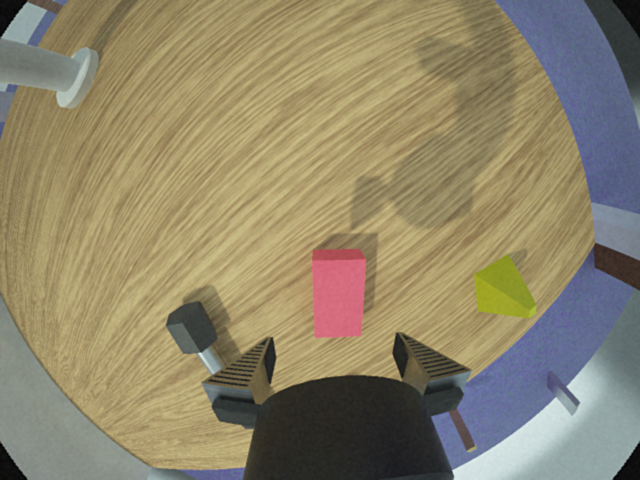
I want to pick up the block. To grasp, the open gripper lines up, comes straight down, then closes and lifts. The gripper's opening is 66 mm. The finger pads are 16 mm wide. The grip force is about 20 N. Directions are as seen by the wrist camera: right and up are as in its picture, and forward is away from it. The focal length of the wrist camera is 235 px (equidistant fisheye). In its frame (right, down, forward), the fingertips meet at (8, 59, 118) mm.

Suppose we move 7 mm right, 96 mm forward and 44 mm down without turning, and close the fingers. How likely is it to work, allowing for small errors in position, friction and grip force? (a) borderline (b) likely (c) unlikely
c
